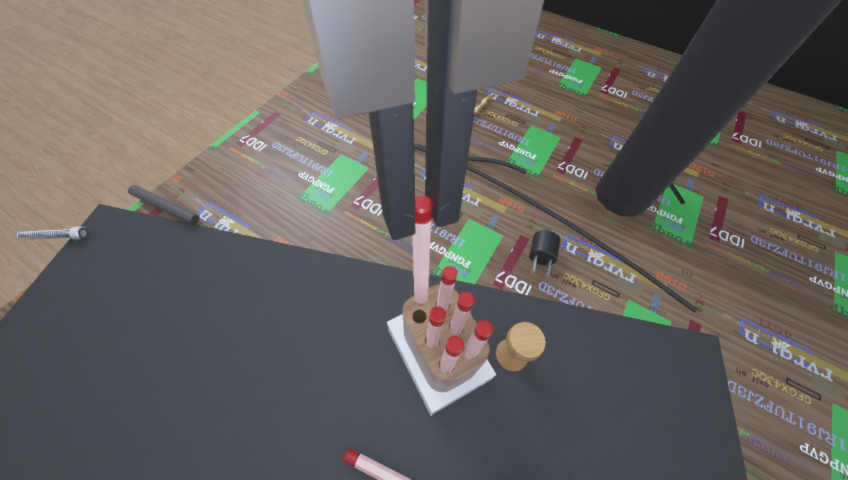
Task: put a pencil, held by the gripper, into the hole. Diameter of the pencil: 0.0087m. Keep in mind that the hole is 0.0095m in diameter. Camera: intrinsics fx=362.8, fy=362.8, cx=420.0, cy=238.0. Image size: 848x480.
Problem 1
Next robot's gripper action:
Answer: Tilt the pencil's top 4 deg closer to the camera, pivoting on its lower end. Shift the pencil 1 mm left and 1 mm farther from the camera. Then guide it straight in.
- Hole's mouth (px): (419, 316)
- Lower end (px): (421, 305)
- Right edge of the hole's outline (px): (426, 317)
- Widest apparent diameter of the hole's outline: 15 px
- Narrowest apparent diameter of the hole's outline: 14 px
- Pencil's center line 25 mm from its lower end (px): (421, 285)
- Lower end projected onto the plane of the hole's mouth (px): (420, 318)
